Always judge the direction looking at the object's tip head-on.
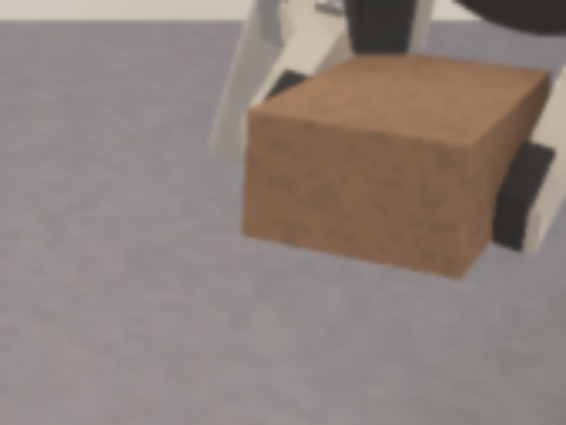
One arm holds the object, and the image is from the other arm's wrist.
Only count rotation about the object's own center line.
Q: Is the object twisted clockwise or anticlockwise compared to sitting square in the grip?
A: anticlockwise

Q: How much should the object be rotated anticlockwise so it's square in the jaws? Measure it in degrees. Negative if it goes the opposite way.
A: -8
